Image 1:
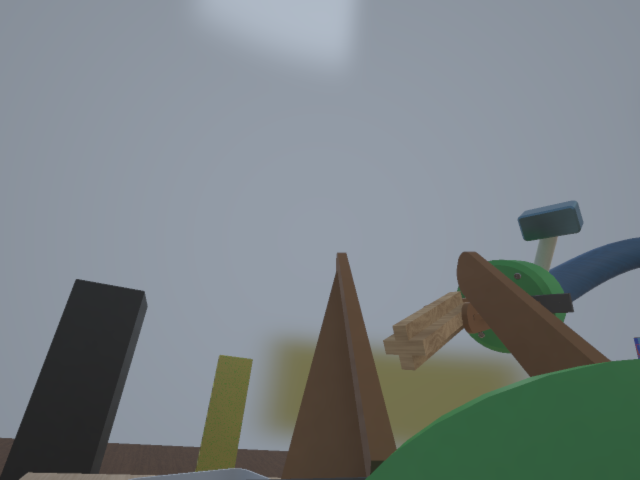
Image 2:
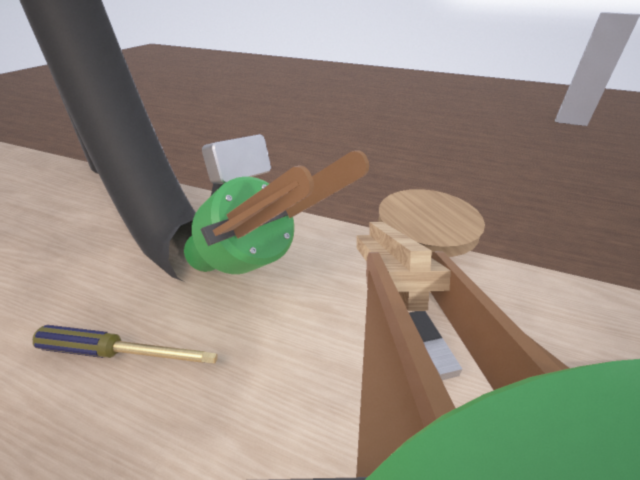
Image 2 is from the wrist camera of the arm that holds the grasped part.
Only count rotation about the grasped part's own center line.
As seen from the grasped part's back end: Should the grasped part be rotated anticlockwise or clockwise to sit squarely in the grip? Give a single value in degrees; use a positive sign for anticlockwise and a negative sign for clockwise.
0
